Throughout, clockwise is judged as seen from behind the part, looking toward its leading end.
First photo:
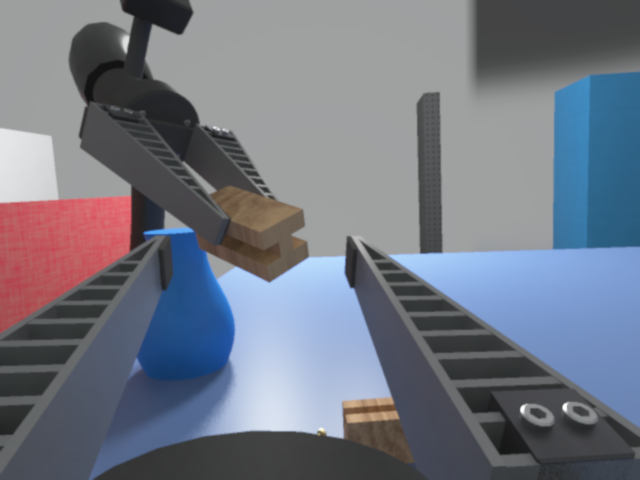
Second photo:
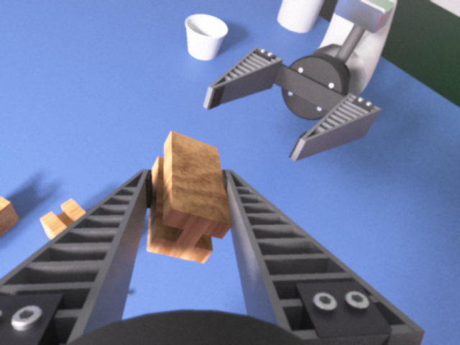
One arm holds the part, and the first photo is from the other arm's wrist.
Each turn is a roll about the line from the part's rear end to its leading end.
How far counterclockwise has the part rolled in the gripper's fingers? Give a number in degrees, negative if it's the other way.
-25
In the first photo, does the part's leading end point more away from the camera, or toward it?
Toward
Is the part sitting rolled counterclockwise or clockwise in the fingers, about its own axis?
Clockwise
